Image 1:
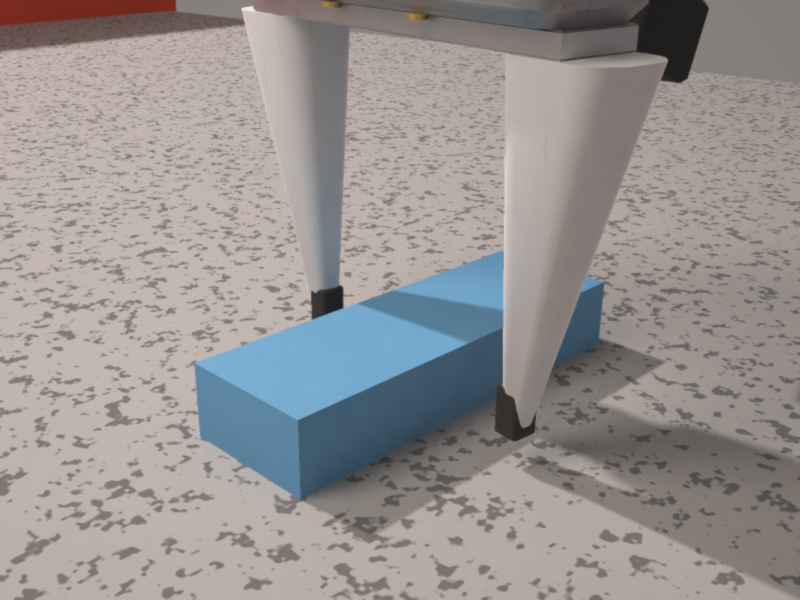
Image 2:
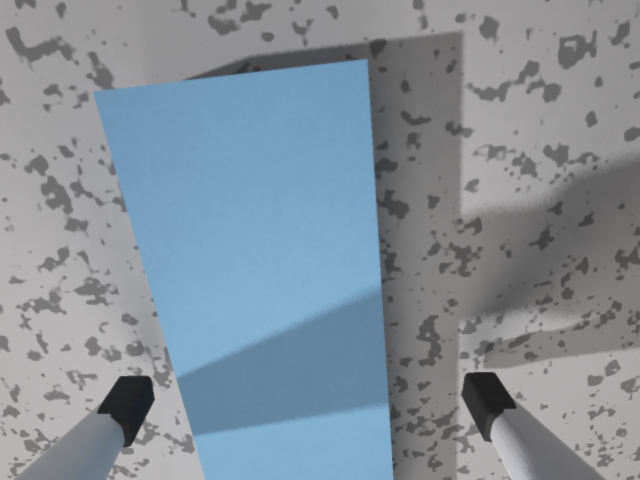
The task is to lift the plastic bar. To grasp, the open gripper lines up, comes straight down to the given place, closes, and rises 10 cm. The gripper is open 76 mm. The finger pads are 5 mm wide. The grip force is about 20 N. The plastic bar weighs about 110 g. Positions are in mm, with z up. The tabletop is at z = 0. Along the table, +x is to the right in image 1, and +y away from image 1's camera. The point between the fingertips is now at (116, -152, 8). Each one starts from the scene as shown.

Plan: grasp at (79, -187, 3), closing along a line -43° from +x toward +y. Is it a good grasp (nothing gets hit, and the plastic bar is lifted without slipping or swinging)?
Yes.

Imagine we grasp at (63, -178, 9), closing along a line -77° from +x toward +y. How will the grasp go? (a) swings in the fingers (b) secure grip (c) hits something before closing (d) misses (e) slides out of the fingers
e

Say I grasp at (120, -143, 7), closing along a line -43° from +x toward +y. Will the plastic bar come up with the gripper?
Yes

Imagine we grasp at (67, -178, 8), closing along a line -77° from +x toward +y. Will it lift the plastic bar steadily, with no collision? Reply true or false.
false

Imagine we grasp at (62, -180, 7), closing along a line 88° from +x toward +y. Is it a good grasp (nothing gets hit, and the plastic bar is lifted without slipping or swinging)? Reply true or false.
false

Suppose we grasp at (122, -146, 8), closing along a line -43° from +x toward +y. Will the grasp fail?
No

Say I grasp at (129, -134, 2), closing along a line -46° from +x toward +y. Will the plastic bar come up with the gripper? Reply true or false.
true

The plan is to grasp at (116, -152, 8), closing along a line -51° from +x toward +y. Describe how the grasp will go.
It's held firmly, and lifts cleanly.

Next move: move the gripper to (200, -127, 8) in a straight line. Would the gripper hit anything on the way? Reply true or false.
true

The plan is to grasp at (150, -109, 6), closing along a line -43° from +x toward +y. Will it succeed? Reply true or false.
true
